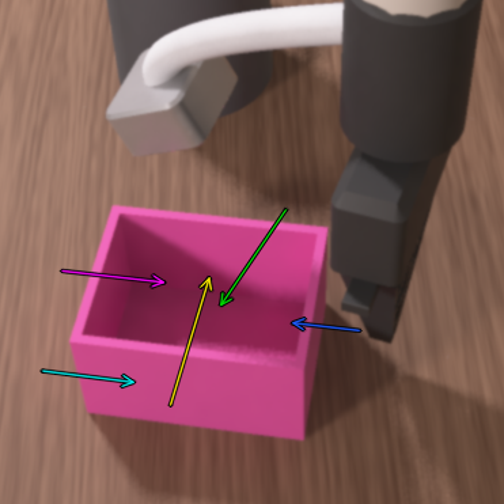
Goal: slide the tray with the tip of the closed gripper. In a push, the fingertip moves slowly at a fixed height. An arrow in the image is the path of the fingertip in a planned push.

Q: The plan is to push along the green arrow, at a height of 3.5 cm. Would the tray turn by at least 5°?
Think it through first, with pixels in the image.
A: The push goes from (286, 209) to (221, 304).
In the image, it goes mostly down.
The center of mass is at (207, 327). Projected to the push's height, it's at (205, 309).
The push's line passes right of the center of mass.
Pushing down, right of the center of mass, turns it clockwise.
Answer: Yes
